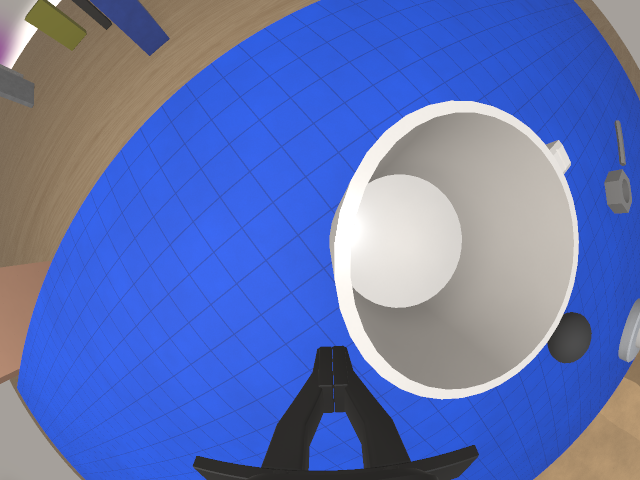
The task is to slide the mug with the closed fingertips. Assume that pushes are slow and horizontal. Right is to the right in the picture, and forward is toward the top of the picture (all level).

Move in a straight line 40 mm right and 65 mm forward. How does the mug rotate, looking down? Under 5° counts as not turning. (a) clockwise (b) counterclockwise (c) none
c

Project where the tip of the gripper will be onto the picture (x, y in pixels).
[408, 248]

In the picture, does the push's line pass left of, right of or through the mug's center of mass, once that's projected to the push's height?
Through it
